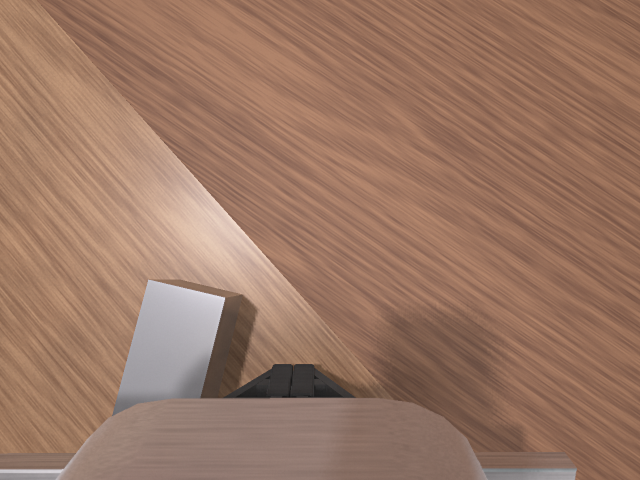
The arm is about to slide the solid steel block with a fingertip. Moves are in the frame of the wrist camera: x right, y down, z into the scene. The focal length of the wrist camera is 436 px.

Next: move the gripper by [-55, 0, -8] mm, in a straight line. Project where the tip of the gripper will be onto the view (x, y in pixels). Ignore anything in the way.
[113, 382]

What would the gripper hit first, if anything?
The solid steel block

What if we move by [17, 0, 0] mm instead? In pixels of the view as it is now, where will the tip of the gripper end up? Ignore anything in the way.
[346, 373]

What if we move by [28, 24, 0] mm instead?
[377, 448]

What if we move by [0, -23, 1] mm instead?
[293, 304]

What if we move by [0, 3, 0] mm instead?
[293, 381]
